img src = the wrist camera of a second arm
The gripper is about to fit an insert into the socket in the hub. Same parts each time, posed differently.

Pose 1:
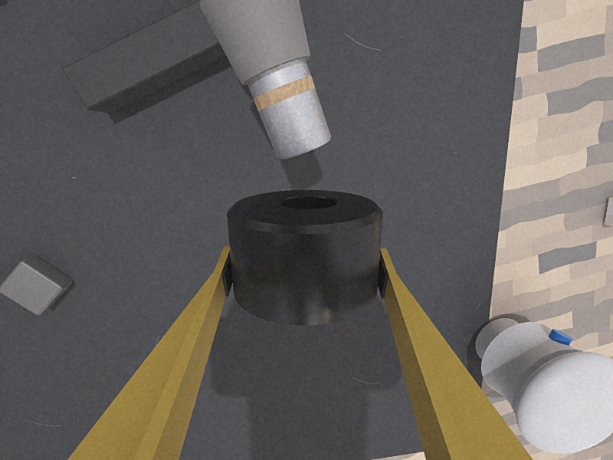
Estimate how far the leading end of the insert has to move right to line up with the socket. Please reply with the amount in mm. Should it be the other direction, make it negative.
1.1
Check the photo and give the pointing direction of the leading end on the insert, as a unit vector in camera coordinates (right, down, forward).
[0.35, 0.87, 0.35]

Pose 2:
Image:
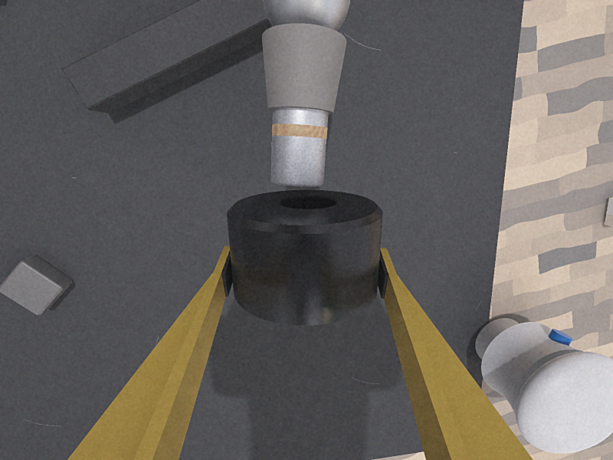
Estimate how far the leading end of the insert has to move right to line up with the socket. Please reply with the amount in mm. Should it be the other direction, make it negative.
3.7
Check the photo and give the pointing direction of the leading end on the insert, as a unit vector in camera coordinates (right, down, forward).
[-0.06, 0.97, 0.24]

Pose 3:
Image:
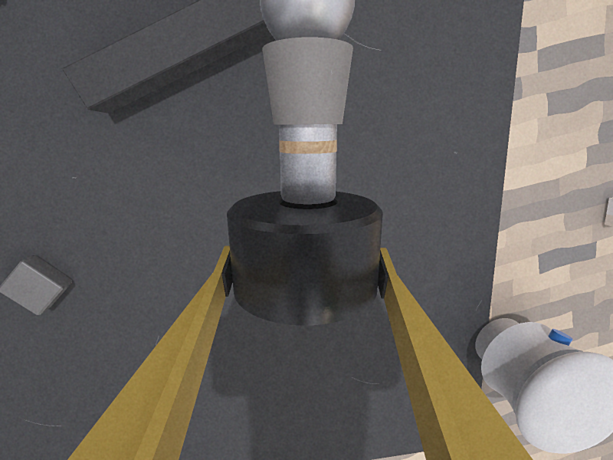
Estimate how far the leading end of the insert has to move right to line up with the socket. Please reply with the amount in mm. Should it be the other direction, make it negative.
0.0
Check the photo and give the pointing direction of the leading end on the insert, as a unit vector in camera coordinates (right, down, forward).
[0.01, 0.95, 0.32]

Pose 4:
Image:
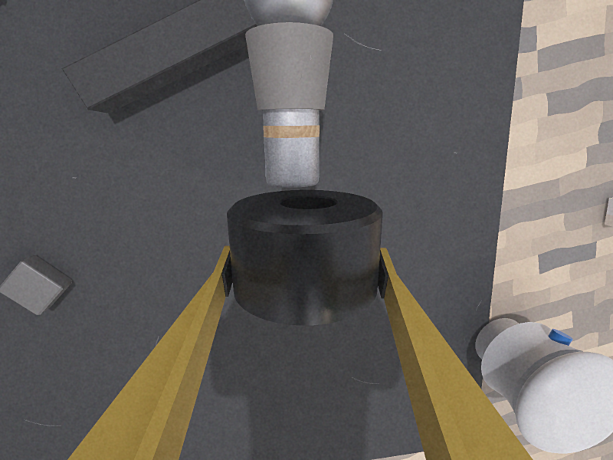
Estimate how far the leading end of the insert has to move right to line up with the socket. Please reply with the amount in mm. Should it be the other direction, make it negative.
5.1
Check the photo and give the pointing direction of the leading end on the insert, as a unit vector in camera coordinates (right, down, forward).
[0.01, 0.95, 0.32]

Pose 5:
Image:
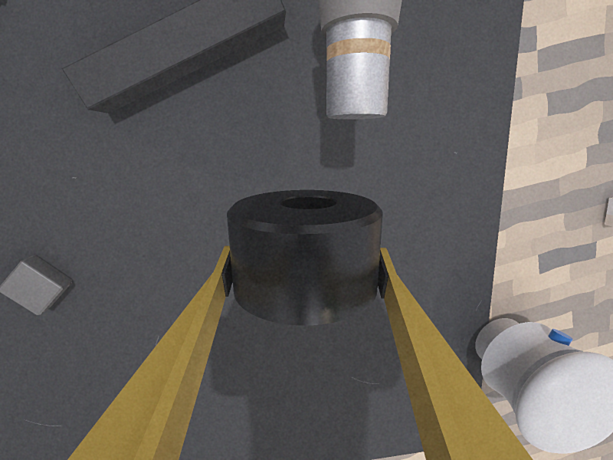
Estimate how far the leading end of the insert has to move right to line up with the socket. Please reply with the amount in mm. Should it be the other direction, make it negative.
-14.4
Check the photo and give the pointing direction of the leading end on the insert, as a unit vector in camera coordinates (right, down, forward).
[0.01, 0.97, 0.24]

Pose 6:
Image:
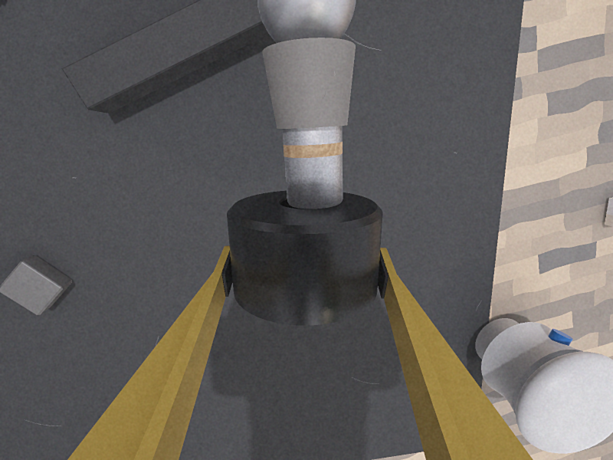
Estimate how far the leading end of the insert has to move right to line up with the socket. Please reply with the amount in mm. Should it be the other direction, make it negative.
-2.2
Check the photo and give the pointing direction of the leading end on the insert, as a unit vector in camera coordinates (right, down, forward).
[0.05, 0.95, 0.32]

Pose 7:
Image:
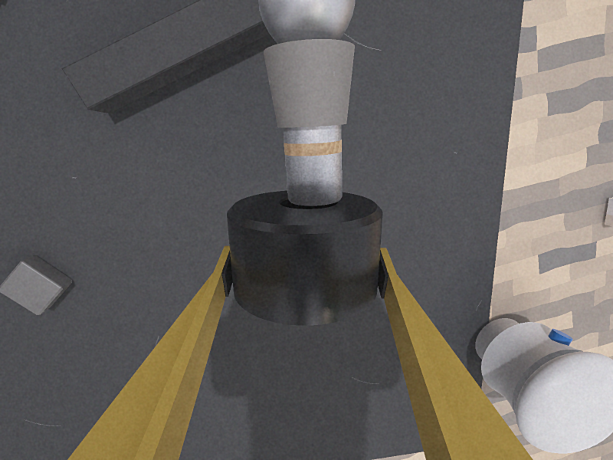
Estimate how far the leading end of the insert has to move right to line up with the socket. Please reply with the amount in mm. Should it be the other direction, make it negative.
-2.2
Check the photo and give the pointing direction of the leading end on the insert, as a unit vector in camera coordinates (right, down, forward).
[0.05, 0.94, 0.34]

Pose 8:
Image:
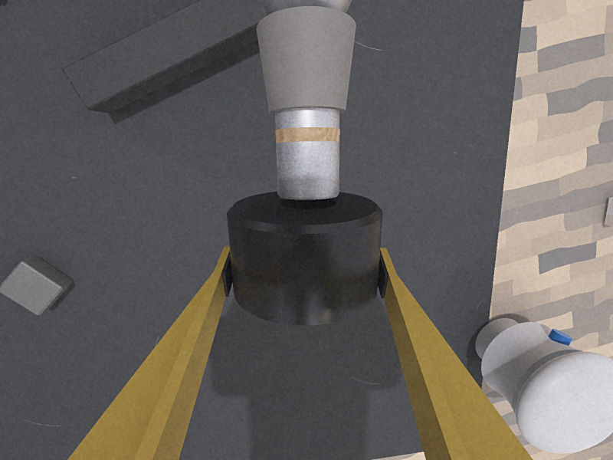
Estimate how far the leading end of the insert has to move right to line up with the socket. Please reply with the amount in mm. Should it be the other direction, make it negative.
-0.1
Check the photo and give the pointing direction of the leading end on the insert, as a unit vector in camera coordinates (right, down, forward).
[0.02, 0.97, 0.22]
